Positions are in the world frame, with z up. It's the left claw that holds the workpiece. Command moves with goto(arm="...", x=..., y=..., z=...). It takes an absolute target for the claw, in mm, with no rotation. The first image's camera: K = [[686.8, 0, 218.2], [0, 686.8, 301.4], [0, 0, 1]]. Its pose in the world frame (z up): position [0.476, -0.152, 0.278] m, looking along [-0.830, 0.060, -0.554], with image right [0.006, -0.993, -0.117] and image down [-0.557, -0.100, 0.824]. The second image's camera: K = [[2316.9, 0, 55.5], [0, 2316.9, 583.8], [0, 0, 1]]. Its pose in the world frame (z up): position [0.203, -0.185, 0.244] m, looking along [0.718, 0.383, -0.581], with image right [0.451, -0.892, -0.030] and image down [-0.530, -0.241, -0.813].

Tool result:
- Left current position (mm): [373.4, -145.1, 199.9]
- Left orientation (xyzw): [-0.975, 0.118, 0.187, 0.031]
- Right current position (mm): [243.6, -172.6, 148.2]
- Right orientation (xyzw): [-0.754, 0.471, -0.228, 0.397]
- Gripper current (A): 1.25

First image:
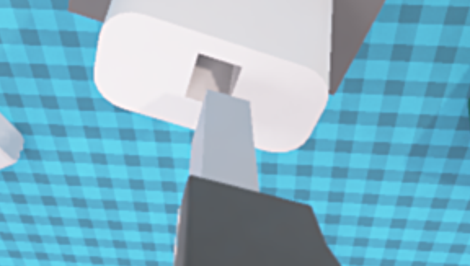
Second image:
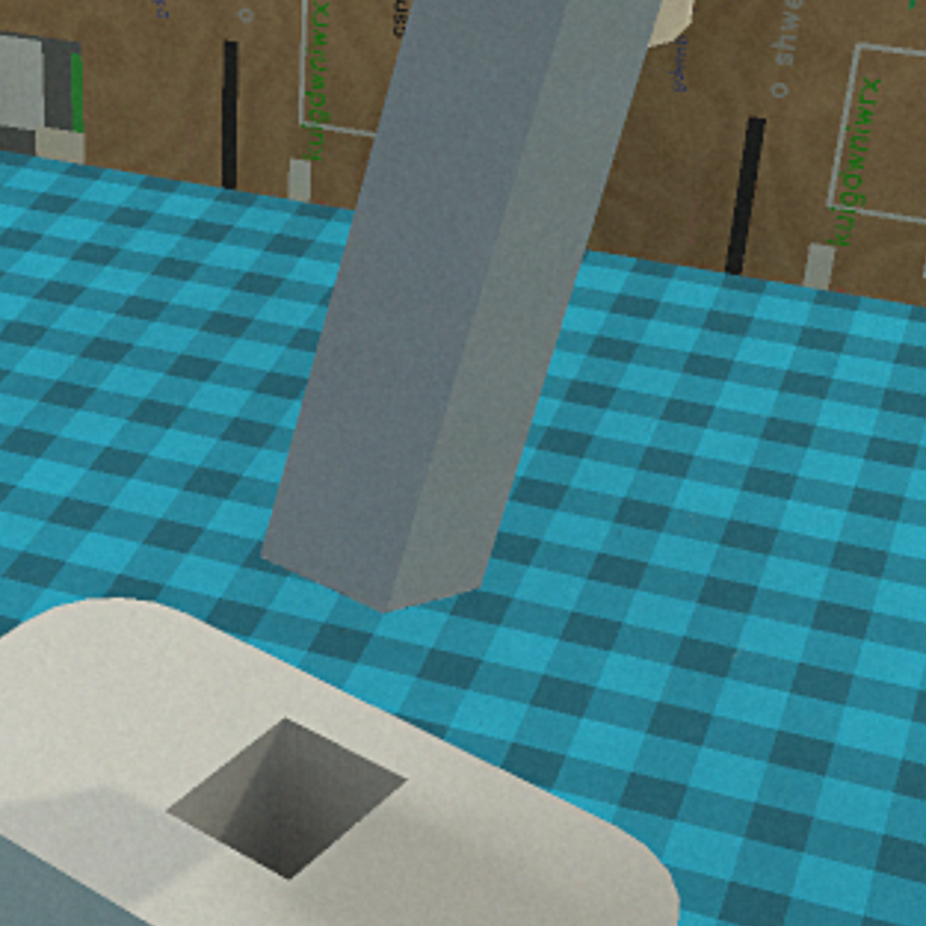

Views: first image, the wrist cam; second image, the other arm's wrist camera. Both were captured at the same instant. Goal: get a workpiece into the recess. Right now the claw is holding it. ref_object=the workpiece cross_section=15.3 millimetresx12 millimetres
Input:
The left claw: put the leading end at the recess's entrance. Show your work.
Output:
Now at [373.4, -145.1, 199.9]
Move by [-4.5, 4.8, -21.6]
x: 373.4 - 4.5 = 368.9
y: -145.1 + 4.8 = -140.3
z: 199.9 - 21.6 = 178.3
Answer: goto(arm="left", x=368.9, y=-140.3, z=178.3)
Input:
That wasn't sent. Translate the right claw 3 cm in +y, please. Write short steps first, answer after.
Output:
Now at [243.6, -172.6, 148.2]
Move by [0.0, 30.0, 0.0]
x: 243.6 + 0.0 = 243.6
y: -172.6 + 30.0 = -142.6
z: 148.2 + 0.0 = 148.2
Answer: goto(arm="right", x=243.6, y=-142.6, z=148.2)
